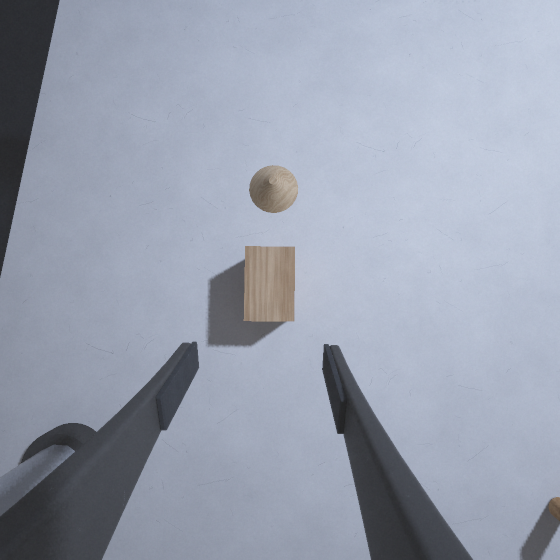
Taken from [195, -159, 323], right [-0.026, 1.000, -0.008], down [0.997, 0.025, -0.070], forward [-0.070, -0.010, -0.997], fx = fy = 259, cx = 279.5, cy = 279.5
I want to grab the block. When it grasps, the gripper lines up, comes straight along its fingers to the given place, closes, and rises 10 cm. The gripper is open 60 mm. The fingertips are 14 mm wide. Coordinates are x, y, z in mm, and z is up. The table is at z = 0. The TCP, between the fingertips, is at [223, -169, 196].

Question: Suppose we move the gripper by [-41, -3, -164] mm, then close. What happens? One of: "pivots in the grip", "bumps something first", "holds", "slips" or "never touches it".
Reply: holds

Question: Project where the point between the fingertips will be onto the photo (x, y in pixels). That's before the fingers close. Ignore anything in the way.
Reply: [271, 285]

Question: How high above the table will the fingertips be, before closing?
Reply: 32 mm
